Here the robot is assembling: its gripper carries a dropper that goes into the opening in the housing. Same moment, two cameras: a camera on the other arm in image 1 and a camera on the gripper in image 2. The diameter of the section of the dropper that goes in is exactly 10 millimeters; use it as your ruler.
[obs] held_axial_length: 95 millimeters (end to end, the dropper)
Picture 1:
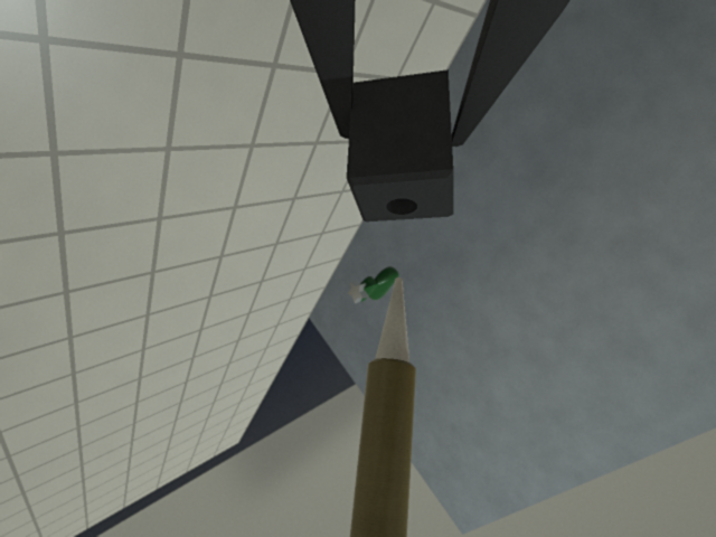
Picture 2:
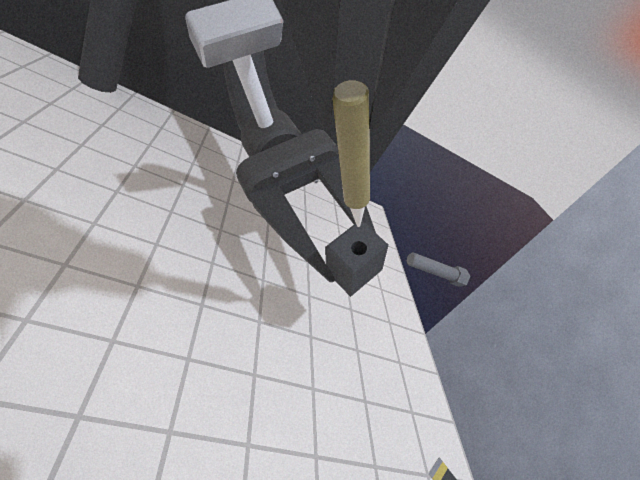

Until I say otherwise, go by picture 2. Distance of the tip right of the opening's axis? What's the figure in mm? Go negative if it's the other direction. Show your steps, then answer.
Tip at (358, 225), opening at (359, 248)
Gap along the axis ≈ 26.7 mm
Pushed straight in, it lands at (356, 246)
Its miss has a component of 2.6 px left
Scale that way ≈ 1.55 px/mm
Offset = 2.6 / 1.55 = 1.7 mm
So: -1.7
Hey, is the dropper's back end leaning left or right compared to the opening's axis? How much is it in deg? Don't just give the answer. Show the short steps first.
Tip at (358, 225)
50 mm back along its center line: (355, 170)
If it were straight, that would be at (363, 169)
The difference has a component of 8.5 px left
At about 2.13 px/mm, that's 8.5 / 2.13 = 4.0 mm
Its back end leans asin(4.0 / 50) = 5° that way, so its tip points right
So: 5 degrees left
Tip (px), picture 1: (399, 279)
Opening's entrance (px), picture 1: (401, 206)
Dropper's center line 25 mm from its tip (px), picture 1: (392, 359)
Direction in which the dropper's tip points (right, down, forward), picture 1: [0.11, -0.90, 0.42]
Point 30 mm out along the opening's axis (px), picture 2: (361, 223)
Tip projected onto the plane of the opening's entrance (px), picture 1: (399, 204)
